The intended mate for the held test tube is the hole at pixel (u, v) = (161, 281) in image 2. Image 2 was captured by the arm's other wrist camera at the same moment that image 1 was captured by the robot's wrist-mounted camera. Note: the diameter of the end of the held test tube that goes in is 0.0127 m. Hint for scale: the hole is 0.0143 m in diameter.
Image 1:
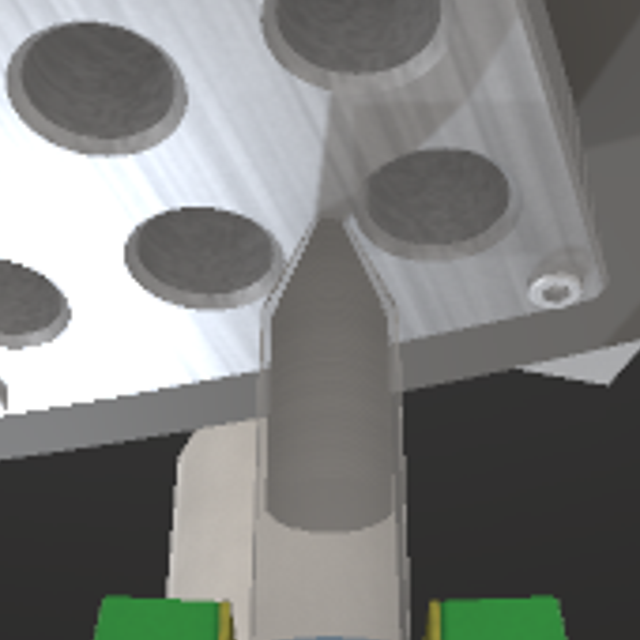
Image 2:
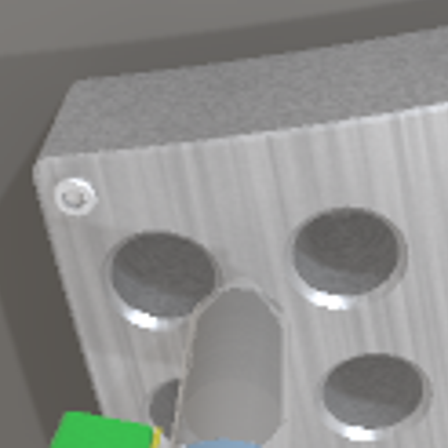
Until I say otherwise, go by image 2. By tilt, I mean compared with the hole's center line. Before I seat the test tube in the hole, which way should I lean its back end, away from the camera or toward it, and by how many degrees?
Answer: Away from the camera, by 2.6 degrees.
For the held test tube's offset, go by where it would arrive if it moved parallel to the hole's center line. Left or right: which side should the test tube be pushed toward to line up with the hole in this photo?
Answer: left
